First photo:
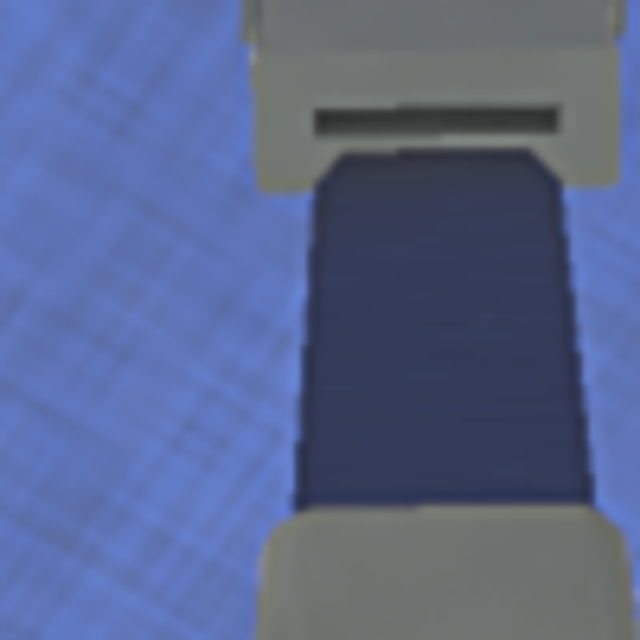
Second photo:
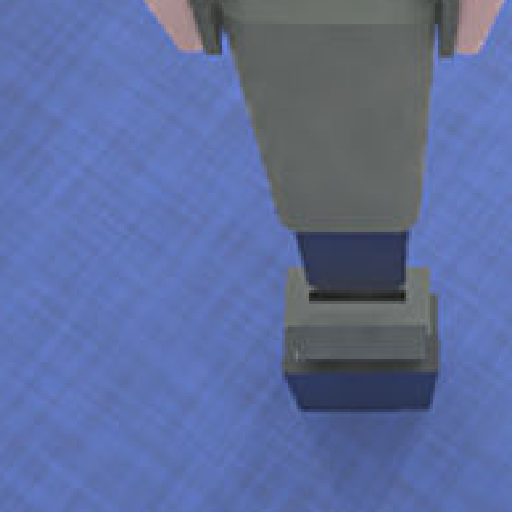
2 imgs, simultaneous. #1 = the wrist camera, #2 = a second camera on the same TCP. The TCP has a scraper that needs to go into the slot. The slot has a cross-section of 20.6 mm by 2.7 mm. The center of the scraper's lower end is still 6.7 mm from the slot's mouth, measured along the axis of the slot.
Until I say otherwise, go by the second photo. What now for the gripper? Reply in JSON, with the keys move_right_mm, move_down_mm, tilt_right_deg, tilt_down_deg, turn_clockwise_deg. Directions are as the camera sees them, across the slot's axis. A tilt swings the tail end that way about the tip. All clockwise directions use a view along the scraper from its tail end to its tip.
{"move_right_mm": 0.0, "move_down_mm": 0.0, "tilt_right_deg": 0, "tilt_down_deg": 0, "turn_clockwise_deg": 0}
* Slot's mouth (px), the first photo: (436, 121)
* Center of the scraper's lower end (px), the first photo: (437, 153)
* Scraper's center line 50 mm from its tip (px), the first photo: (442, 444)
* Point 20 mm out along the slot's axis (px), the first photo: (438, 220)
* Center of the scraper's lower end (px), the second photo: (357, 289)
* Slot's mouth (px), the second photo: (358, 295)
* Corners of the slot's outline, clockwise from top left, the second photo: (309, 289), (406, 289), (406, 301), (309, 302)
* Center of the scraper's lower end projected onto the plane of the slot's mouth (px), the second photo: (358, 295)
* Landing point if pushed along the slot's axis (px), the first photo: (436, 121)

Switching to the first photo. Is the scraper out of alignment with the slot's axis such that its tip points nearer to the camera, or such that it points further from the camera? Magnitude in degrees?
0°
